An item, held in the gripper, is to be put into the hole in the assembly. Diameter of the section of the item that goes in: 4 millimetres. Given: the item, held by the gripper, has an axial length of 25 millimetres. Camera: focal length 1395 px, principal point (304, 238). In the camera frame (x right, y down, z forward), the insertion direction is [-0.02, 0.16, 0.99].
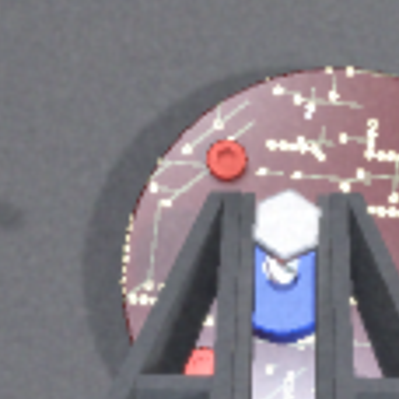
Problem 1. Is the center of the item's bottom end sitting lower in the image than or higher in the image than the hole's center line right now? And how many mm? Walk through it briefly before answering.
Tip at (280, 266), hole at (282, 276)
Gap along the axis ≈ 21.1 mm
Pushed straight in, it lands at (280, 289)
Its miss has a component of 12.7 px down in the image
Scale that way ≈ 7.6 px/mm
Offset = 12.7 / 7.6 = 1.7 mm
Final answer: Lower, 1.7 mm

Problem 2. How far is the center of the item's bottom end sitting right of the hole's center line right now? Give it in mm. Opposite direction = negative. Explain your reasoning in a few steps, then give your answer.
Tip at (280, 266), hole at (282, 276)
Gap along the axis ≈ 21.1 mm
Pushed straight in, it lands at (280, 289)
Its miss has a component of 2.0 px left
Scale that way ≈ 7.67 px/mm
Offset = 2.0 / 7.67 = 0.3 mm
Final answer: -0.3
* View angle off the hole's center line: 8°
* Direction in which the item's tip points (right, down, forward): [-0.04, 0.19, 0.98]
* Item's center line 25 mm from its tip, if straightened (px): (280, 229)
